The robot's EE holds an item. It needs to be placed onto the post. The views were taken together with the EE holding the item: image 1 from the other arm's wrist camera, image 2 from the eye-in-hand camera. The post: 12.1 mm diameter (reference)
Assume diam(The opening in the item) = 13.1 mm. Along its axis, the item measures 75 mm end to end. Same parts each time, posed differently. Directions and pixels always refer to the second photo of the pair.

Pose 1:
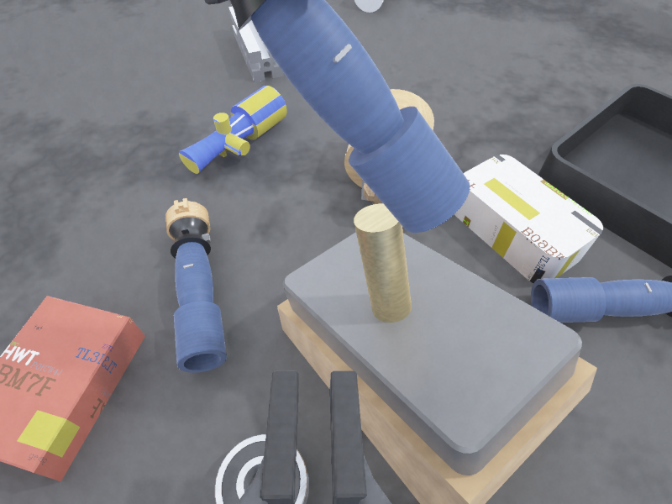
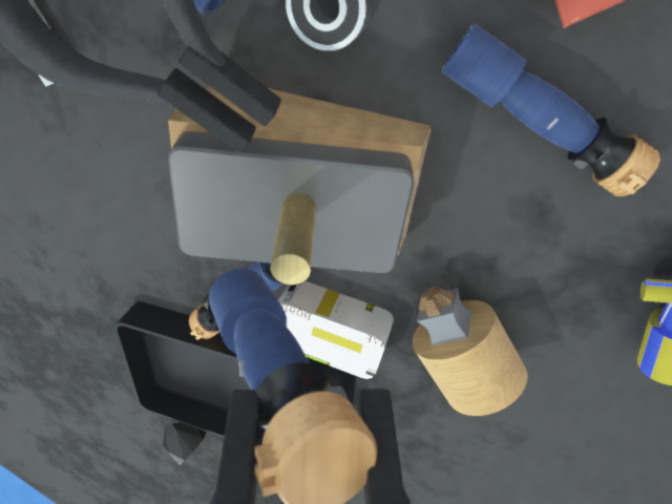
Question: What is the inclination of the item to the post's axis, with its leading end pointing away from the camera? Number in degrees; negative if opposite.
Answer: +23.0
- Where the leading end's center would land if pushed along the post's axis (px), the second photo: (242, 280)

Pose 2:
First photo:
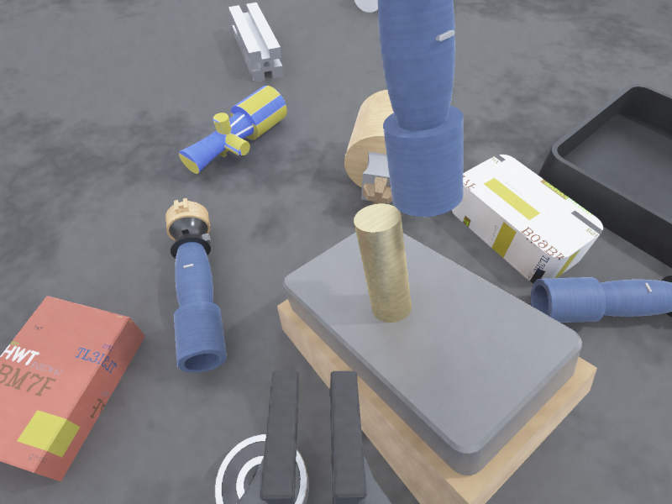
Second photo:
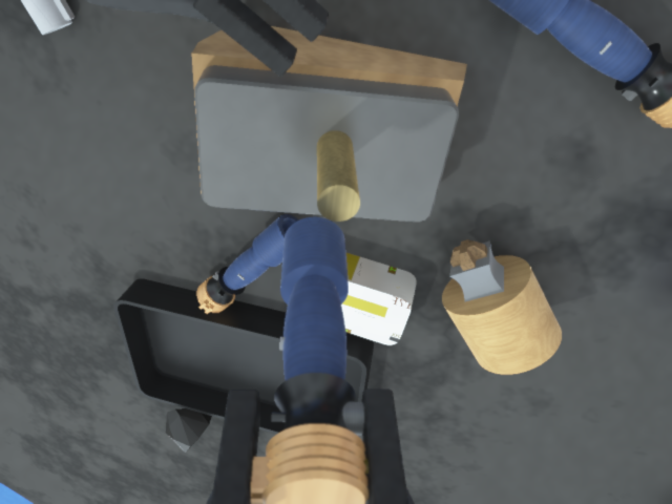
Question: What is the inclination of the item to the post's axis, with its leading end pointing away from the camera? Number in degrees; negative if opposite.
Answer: -0.4
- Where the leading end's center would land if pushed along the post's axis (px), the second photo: (314, 237)
